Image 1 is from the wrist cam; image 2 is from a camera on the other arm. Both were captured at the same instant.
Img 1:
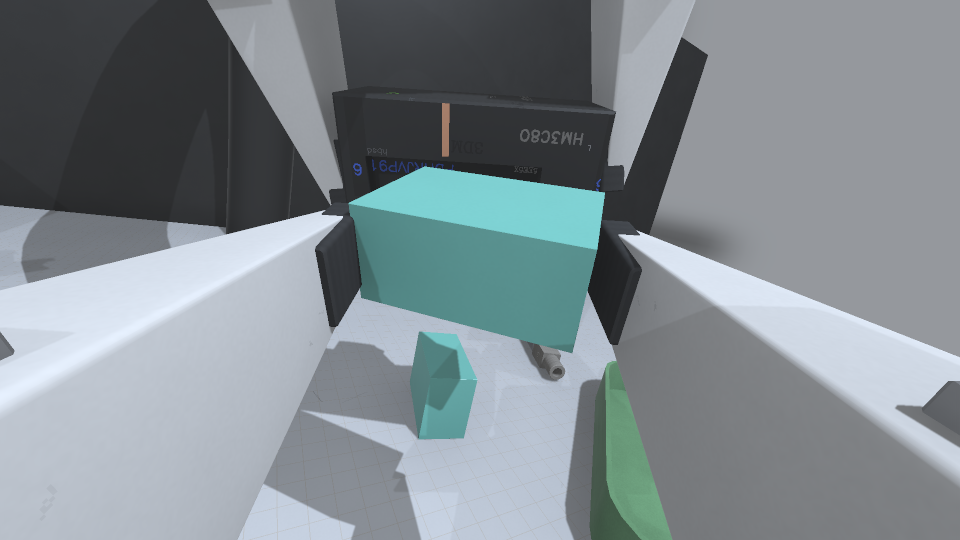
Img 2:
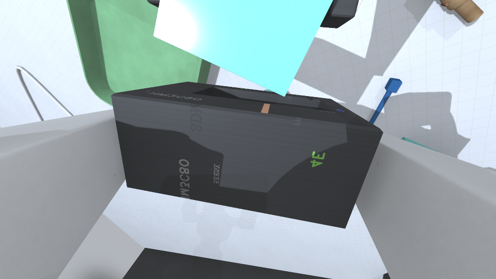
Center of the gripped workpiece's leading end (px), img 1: (505, 219)
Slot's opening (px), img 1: (452, 203)
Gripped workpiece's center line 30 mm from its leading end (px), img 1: (470, 263)
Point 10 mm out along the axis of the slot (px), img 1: (449, 214)
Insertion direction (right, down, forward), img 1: [0.03, -0.50, 0.87]
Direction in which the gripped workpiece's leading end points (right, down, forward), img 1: [0.33, -0.46, 0.83]
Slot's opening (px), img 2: (263, 96)
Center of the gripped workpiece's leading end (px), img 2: (227, 66)
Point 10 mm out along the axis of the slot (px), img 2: (266, 73)
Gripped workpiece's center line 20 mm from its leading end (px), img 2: (245, 16)
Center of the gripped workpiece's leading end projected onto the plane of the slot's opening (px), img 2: (226, 92)
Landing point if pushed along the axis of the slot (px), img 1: (503, 207)
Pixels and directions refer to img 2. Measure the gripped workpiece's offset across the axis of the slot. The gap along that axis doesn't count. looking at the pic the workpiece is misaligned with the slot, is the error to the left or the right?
to the left
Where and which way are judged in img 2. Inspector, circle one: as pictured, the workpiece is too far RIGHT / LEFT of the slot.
Left
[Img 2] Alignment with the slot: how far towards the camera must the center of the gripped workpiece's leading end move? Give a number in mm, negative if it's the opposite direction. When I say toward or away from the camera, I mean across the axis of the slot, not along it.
2.9
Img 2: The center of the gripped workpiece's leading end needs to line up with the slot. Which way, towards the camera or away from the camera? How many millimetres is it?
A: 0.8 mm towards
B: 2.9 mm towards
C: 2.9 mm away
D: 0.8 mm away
B
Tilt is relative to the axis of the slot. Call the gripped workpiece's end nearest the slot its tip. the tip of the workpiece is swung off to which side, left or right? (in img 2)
left
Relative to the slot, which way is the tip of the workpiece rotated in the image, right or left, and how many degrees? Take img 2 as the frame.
Left, 17 degrees
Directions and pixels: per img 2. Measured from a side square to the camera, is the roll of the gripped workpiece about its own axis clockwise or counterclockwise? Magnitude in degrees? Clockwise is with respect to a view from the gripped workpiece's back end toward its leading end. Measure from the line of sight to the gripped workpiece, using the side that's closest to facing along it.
Clockwise, 13°
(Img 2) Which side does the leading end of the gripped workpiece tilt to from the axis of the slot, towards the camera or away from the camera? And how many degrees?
Away, 3°
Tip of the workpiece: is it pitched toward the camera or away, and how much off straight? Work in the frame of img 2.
Away, 3°
